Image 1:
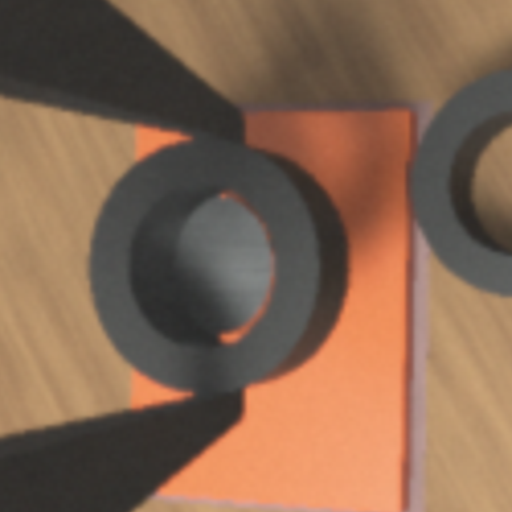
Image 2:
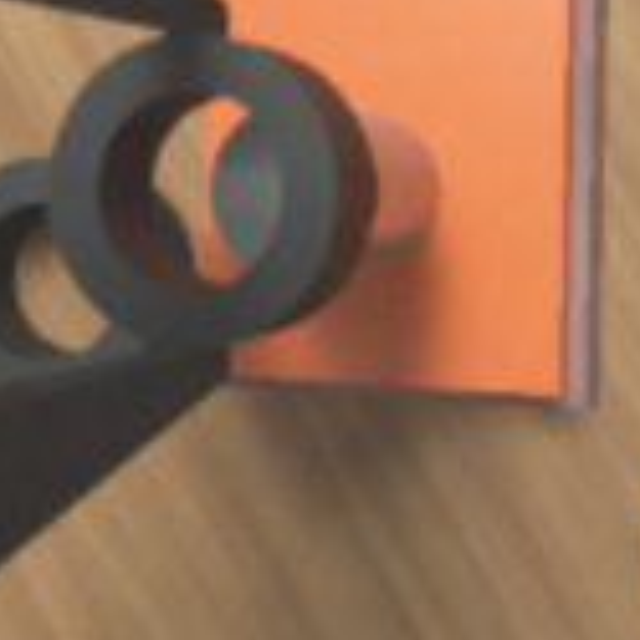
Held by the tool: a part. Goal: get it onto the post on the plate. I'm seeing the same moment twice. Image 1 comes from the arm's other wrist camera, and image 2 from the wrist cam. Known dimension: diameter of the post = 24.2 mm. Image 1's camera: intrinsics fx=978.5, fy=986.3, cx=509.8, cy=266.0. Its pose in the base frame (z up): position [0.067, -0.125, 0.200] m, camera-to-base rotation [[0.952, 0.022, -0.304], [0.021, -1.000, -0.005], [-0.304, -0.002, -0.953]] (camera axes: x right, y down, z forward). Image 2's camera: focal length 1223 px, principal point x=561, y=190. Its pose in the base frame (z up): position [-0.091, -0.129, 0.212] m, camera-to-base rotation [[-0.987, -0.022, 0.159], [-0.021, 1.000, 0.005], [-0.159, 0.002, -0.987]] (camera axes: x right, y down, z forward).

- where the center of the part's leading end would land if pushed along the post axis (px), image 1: x=244, y=266
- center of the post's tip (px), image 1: x=205, y=266
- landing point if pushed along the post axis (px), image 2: x=242, y=190
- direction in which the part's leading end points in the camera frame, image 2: [0.23, 0.00, 0.97]
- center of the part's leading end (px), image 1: x=240, y=266
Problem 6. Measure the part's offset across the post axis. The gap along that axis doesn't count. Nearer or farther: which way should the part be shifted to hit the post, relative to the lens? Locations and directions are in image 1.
Farther
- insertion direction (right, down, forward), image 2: [0.23, 0.00, 0.97]
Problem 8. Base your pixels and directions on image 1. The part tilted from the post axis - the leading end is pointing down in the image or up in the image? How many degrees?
0°
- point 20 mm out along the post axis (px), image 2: x=214, y=191
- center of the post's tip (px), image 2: x=292, y=191
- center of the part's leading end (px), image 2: x=237, y=190
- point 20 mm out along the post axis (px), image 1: x=133, y=266
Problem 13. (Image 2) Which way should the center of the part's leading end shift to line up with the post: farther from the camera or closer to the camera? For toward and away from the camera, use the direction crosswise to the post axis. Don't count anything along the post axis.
closer
